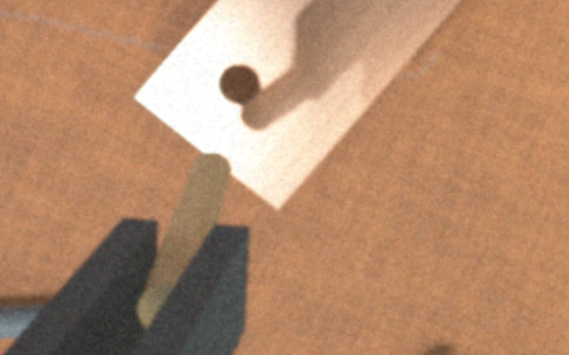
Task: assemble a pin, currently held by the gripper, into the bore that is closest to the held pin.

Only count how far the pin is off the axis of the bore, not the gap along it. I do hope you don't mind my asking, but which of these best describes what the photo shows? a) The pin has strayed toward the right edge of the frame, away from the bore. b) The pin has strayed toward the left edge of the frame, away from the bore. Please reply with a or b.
b
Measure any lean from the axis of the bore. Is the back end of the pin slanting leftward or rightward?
It slants rightward.
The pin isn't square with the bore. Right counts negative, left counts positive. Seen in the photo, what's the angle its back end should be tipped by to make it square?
5°
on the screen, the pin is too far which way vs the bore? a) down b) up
a
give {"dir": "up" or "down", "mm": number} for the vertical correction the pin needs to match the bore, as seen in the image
{"dir": "up", "mm": 10}
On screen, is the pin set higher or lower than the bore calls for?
lower
